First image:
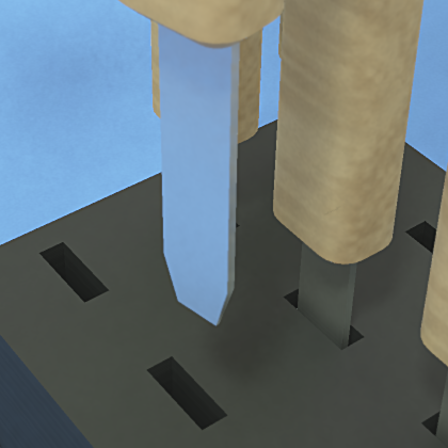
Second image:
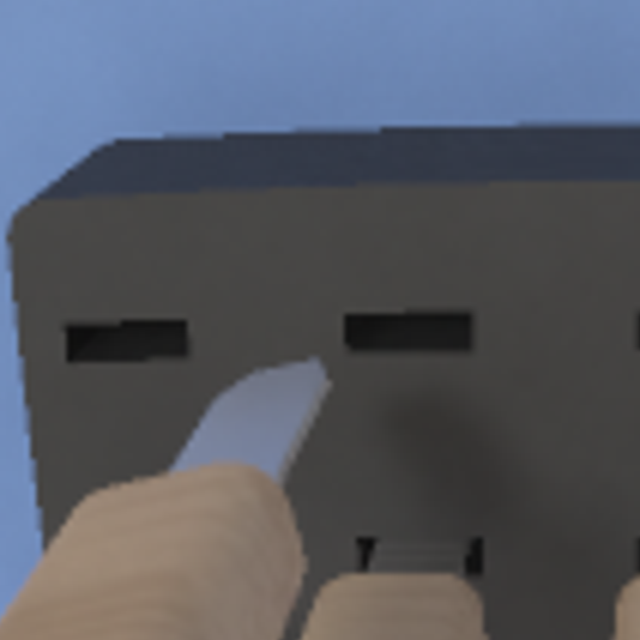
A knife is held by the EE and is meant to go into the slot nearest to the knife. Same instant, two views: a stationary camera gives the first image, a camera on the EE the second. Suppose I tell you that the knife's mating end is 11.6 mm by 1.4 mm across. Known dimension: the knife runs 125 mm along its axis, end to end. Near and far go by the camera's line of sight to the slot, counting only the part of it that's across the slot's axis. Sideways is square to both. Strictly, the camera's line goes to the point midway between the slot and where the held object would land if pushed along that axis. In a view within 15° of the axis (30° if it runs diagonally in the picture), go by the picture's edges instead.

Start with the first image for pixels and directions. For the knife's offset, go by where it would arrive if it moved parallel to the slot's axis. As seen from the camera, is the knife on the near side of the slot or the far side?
near
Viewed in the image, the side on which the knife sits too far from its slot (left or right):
Right
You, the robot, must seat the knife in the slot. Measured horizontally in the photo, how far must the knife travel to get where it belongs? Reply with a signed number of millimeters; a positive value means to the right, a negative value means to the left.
-2 mm
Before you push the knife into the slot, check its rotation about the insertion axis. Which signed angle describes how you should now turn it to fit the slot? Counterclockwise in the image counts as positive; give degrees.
-11°
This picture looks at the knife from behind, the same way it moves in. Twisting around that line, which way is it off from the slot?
Counterclockwise.
